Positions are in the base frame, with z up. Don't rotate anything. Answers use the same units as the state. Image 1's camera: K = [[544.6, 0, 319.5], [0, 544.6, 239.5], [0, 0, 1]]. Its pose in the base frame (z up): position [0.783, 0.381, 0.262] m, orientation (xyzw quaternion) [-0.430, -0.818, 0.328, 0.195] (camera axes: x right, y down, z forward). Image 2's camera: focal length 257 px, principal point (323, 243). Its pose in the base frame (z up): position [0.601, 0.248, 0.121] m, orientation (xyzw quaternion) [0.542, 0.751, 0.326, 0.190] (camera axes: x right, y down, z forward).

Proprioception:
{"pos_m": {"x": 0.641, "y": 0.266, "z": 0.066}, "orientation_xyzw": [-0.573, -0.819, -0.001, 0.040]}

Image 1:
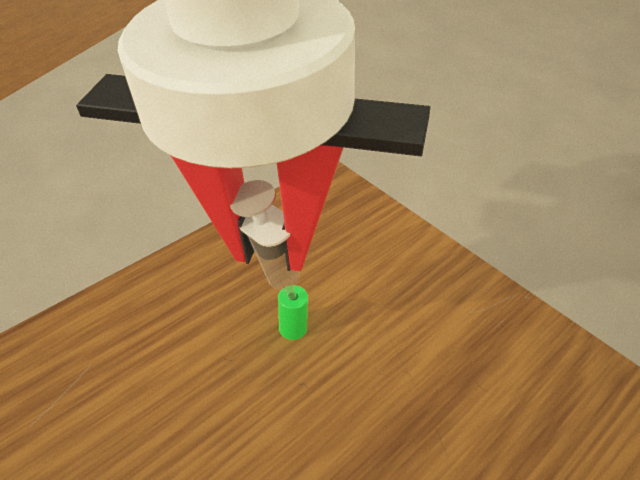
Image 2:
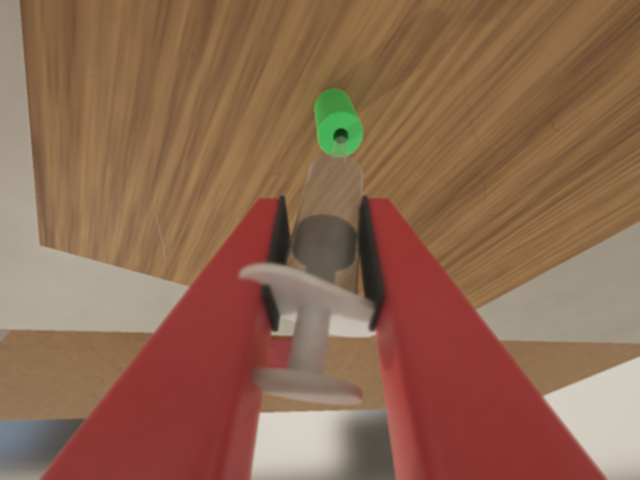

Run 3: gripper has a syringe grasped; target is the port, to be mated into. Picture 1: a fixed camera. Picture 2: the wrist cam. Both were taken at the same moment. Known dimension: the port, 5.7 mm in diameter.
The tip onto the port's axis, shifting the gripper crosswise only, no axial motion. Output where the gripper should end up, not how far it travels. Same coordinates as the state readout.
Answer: {"x": 0.640, "y": 0.265, "z": 0.066}
